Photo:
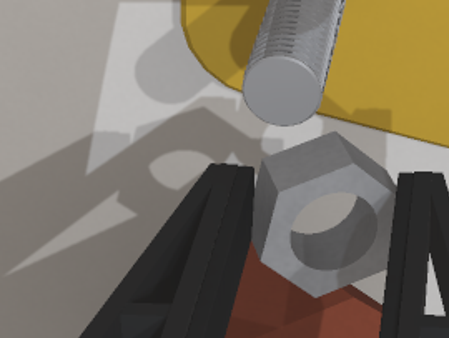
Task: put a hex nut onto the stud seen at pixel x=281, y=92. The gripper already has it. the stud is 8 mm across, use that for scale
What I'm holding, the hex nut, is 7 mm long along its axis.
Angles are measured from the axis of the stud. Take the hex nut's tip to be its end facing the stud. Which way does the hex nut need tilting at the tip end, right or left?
Right
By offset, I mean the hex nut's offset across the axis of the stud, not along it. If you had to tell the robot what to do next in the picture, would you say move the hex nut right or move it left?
I'd say move it left.
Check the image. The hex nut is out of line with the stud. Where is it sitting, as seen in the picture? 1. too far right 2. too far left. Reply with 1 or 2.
1
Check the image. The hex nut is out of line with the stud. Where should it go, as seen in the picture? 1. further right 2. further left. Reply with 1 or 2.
2
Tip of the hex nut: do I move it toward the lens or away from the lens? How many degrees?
Toward the lens, 6°
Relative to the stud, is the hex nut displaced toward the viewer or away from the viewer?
Away from the viewer
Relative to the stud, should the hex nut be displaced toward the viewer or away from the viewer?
Toward the viewer
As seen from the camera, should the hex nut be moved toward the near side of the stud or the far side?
near
